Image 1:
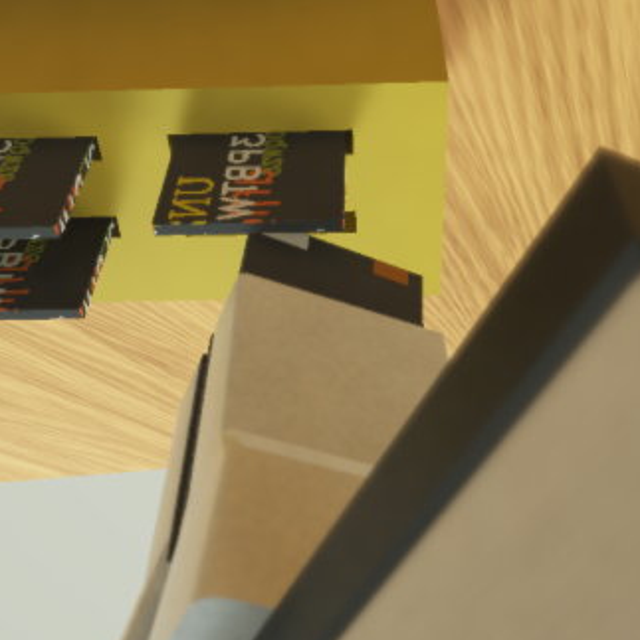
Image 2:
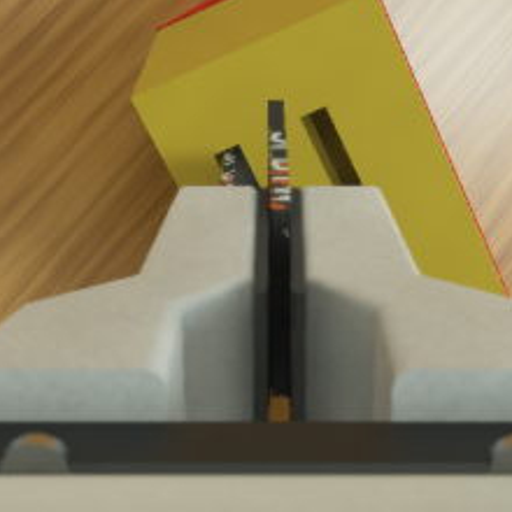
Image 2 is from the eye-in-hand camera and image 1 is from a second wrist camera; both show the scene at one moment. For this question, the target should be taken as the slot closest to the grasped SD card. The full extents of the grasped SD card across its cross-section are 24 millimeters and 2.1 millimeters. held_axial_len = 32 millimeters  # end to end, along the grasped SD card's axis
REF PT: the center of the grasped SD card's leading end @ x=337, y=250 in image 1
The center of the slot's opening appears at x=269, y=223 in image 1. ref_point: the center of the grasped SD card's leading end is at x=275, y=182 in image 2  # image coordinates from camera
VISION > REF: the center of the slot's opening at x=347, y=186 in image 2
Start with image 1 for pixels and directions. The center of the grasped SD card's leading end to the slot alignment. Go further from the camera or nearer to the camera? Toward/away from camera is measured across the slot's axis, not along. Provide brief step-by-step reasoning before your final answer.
Image 1: leading end at x=337, y=250, slot at x=269, y=223
Image 2: leading end at x=275, y=182, slot at x=347, y=186
Let g be the gap along the axis, d the offset away from image 1's camera, and s the offset to the right in image 1
s ≈ 9.8 mm
In image 1 it looks 2.4 mm out along the axis: 0.61 g + 0.79 d - 0.05 s = 2.4
In image 2 it looks -9.5 mm across the axis (right is positive): 0.99 d - 0.13 s = -9.5
Solving: g = 15.5 mm, d = -8.3 mm
=> Further
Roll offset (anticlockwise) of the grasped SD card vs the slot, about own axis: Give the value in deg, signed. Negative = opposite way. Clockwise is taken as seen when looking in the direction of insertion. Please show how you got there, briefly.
Across its leading end, its midline runs from x=252, y=220 to x=419, y=280
Matched to the slot, that would run from x=247, y=250 to x=428, y=251
So it's rolled about 25° clockwise
=> -25
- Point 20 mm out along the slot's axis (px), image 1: x=258, y=314
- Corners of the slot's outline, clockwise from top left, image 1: x=181, y=214, x=355, y=210, x=356, y=232, x=185, y=236
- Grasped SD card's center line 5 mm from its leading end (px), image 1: x=334, y=275
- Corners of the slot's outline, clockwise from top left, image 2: x=299, y=117, x=325, y=106, x=393, y=251, x=368, y=262
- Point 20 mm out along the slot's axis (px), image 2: x=357, y=243
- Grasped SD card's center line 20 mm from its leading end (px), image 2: x=278, y=253
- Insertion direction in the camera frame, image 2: [0.00, -0.36, 0.93]
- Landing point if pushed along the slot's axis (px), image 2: x=275, y=143
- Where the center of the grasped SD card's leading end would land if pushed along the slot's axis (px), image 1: x=339, y=183
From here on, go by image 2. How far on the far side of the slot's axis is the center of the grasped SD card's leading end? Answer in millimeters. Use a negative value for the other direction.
-7.8
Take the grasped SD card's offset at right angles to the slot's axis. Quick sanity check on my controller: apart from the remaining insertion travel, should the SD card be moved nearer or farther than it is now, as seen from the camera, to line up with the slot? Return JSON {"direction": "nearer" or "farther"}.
{"direction": "farther"}
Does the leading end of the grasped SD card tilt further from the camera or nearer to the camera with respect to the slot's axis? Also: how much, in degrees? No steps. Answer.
Nearer, 3°
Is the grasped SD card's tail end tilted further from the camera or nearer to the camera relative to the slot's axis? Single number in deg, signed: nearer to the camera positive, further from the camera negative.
-3
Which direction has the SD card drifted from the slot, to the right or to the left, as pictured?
It has drifted to the left.
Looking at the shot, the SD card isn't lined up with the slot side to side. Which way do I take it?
Right
